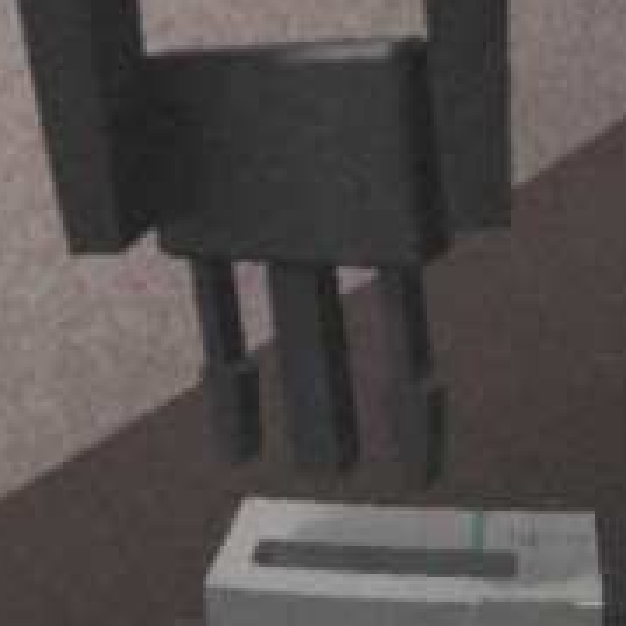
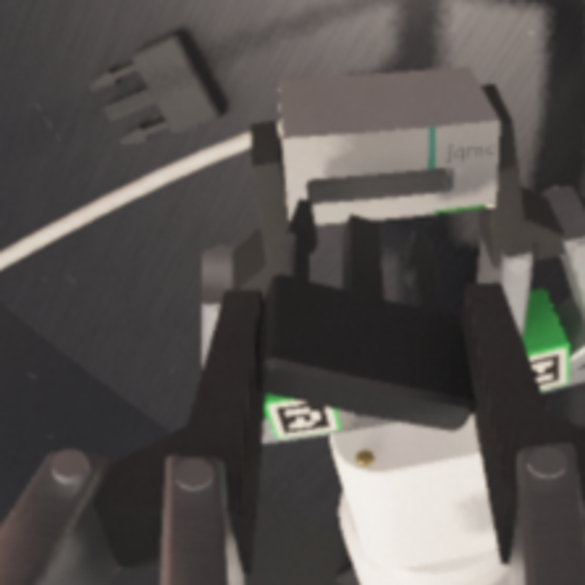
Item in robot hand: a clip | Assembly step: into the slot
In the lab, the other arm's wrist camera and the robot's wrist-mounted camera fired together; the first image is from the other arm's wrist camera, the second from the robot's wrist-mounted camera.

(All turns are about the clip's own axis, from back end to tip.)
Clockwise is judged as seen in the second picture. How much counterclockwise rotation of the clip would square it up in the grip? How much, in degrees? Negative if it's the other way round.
20
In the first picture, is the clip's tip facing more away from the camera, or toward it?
away
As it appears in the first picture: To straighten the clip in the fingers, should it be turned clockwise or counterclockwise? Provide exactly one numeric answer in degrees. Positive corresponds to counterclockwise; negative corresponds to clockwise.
20
